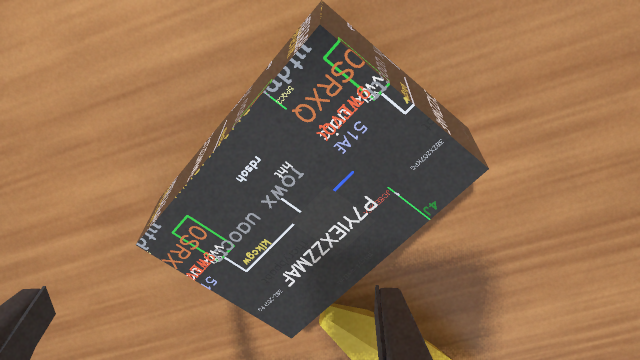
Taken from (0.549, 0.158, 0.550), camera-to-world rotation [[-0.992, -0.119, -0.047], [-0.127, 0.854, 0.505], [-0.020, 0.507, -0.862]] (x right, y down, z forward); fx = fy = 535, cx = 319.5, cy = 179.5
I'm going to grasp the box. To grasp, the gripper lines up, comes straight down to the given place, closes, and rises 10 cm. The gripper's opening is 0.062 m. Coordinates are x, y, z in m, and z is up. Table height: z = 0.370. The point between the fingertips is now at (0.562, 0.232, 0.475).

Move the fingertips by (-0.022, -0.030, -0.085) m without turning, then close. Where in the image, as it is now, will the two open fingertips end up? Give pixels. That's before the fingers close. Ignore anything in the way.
(239, 39) and (445, 35)

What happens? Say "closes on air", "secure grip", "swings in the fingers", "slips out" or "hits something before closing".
slips out

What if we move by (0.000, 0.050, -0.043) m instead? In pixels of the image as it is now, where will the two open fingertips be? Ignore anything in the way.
(135, 321) and (335, 320)

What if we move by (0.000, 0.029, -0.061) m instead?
(150, 234) and (345, 233)

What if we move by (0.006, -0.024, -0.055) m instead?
(114, 78) and (354, 75)

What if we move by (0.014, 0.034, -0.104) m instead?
(146, 174) and (305, 173)

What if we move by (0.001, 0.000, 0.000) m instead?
(47, 299) and (371, 298)

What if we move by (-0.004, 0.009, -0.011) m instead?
(100, 298) and (384, 297)

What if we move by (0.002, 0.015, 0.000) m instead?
(48, 353) and (349, 354)
